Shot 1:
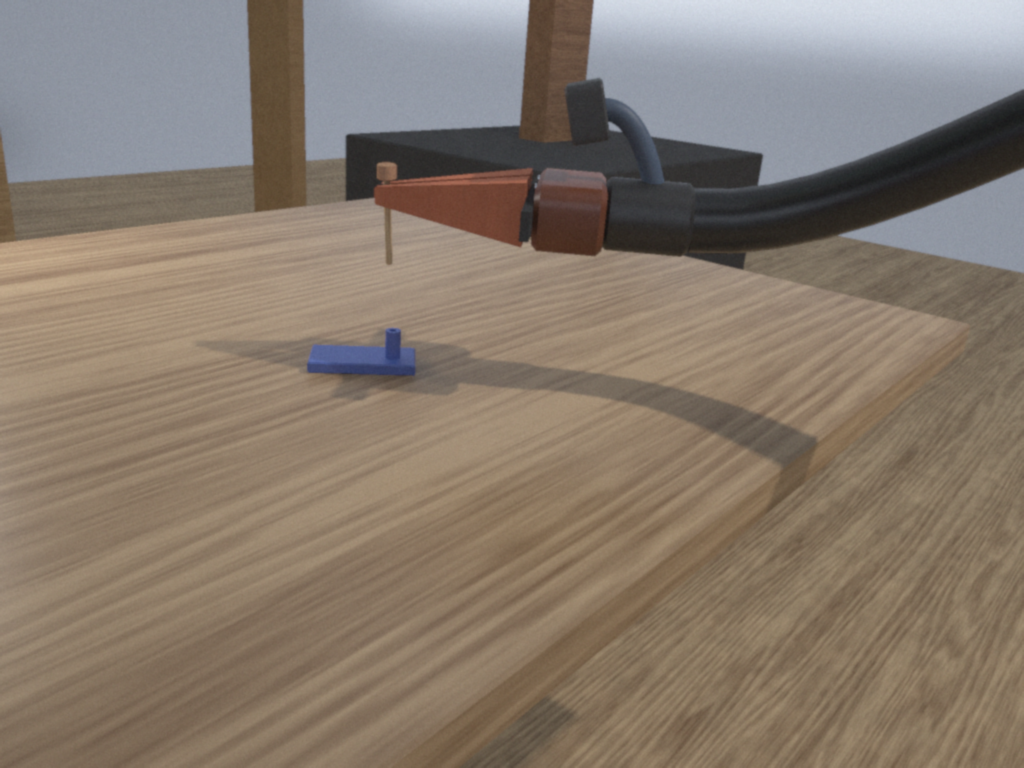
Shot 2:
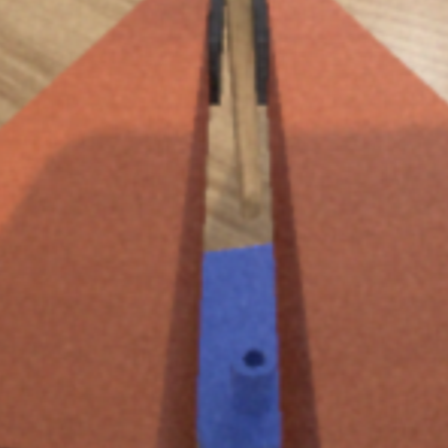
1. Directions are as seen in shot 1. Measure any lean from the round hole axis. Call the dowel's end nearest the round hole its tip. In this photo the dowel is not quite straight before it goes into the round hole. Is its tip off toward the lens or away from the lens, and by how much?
Away from the lens, 3°
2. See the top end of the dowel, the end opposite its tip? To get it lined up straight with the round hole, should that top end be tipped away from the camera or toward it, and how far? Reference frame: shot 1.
Away from the camera, 3 degrees.
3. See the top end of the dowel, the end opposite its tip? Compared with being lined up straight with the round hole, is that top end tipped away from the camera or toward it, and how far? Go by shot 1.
Toward the camera, 3 degrees.
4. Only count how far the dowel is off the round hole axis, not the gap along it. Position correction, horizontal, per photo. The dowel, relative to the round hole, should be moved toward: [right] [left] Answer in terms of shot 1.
Right
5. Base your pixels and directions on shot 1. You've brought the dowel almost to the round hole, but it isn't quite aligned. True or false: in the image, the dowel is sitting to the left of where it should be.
True
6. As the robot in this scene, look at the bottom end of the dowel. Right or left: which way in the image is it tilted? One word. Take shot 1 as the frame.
right
